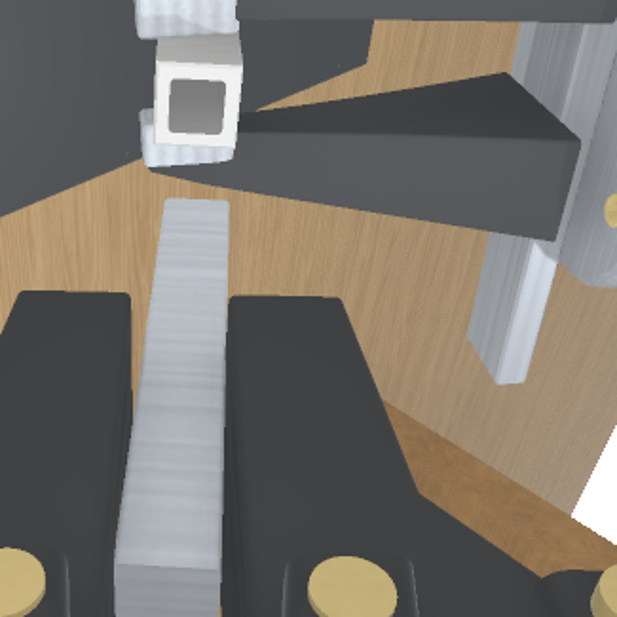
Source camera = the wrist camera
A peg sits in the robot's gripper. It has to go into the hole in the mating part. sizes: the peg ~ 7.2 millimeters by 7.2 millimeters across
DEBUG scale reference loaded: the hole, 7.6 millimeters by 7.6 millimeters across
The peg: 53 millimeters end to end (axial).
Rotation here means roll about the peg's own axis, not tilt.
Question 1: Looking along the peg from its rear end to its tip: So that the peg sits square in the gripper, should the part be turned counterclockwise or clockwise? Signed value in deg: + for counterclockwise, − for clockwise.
0
